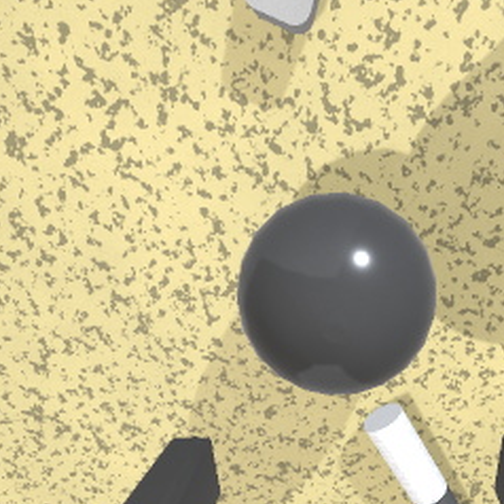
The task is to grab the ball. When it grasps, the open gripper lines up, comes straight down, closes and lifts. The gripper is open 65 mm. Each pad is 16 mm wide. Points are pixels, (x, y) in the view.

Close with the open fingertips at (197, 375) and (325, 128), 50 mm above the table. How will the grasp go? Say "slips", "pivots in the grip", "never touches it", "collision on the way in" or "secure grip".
slips
